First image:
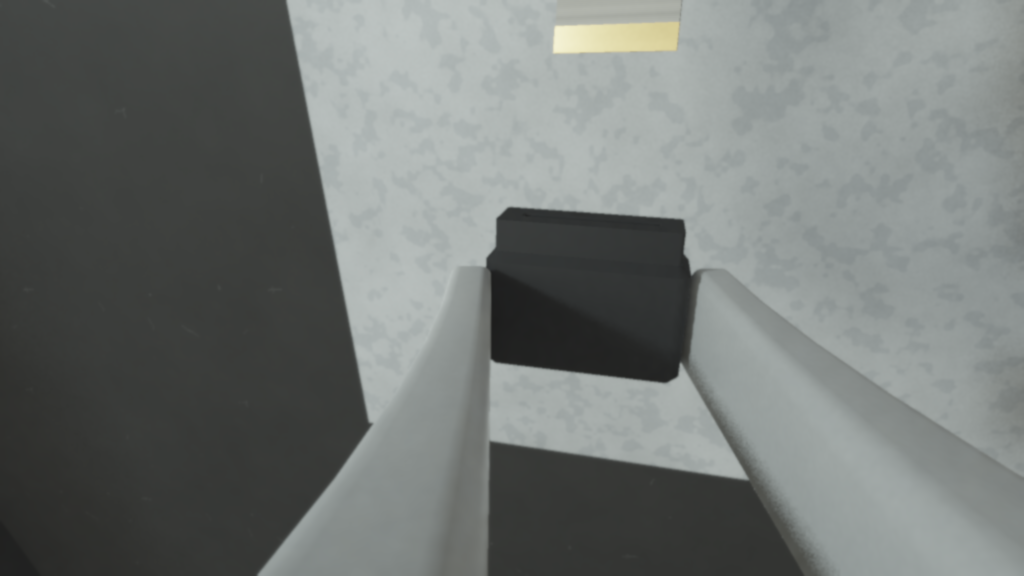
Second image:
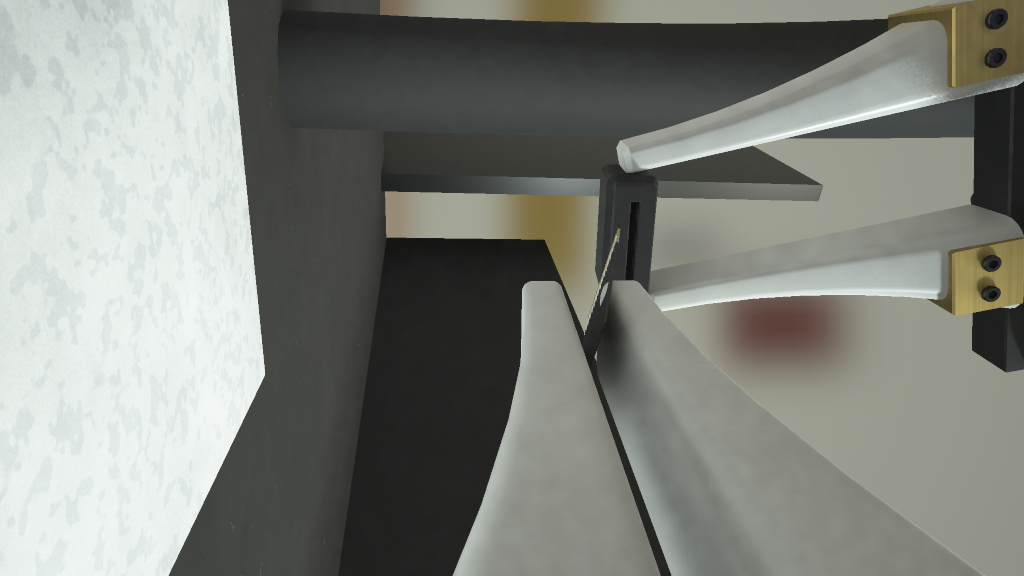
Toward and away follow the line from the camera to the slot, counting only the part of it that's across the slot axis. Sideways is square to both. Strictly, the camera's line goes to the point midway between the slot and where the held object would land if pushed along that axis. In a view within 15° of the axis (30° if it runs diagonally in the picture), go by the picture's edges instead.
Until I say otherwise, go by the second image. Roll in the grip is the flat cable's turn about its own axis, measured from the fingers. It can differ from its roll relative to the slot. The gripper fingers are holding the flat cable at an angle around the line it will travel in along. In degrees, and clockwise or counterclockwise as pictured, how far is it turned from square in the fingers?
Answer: 14 degrees, clockwise
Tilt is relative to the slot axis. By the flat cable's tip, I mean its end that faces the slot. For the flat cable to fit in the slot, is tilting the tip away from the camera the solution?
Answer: No
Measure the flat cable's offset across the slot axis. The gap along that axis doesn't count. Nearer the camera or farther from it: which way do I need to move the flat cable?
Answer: Farther from it.
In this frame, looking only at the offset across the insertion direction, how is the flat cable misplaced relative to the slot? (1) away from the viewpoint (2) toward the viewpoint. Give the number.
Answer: 2
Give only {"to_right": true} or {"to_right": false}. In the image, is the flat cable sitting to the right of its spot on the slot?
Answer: {"to_right": false}
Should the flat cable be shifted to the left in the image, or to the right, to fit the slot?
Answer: It should be shifted to the right.
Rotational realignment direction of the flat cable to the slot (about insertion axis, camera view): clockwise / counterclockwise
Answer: counterclockwise
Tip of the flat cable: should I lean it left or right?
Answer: Left.
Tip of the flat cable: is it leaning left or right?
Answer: Right.
